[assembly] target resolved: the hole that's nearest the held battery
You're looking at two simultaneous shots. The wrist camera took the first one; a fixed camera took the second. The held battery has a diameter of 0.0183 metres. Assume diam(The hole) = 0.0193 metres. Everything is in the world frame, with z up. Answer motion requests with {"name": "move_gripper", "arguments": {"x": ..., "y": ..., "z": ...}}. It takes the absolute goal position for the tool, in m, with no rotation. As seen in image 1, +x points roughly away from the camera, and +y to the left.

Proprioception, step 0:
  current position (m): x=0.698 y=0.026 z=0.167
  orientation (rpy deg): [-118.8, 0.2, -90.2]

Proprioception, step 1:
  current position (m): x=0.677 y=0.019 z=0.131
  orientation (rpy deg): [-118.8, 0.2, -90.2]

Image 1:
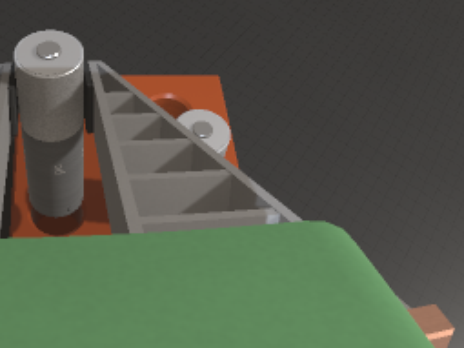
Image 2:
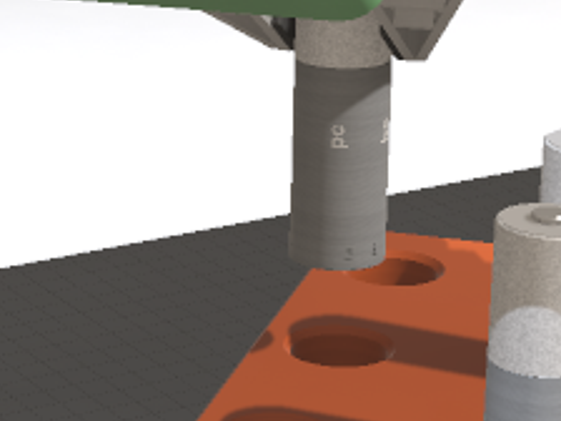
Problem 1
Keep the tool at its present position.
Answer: {"name": "move_gripper", "arguments": {"x": 0.677, "y": 0.019, "z": 0.131}}
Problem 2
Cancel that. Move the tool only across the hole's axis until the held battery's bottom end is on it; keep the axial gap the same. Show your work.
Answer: Now at x=0.677 y=0.019 z=0.131
Move by x=0.006 y=0.000 z=0.000
x: 0.677 + 0.006 = 0.683
y: 0.019 + 0.000 = 0.019
z: 0.131 + 0.000 = 0.131
Final answer: {"name": "move_gripper", "arguments": {"x": 0.683, "y": 0.019, "z": 0.131}}
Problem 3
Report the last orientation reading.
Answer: [-118.8, 0.2, -90.2]
